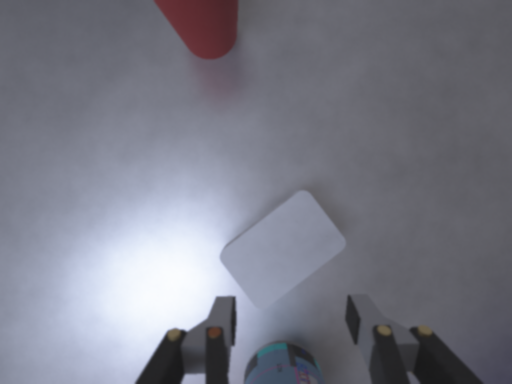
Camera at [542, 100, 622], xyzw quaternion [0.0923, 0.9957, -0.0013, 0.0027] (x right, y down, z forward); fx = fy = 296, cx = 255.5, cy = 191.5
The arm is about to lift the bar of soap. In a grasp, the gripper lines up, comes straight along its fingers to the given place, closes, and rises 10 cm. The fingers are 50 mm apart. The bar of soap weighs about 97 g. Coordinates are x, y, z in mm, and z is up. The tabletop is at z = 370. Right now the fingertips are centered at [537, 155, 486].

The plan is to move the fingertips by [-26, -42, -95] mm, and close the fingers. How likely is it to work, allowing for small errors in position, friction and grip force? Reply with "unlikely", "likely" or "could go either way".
unlikely

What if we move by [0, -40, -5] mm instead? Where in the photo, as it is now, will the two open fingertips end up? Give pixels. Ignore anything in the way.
[221, 220] and [327, 219]

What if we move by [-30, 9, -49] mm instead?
[292, 283] and [372, 282]

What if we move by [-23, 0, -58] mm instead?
[277, 267] and [353, 266]

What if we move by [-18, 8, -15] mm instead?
[275, 305] and [373, 303]

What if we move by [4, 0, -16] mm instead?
[230, 297] and [328, 296]

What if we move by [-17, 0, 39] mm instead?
[279, 345] and [432, 343]

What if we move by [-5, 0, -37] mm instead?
[250, 281] and [336, 280]
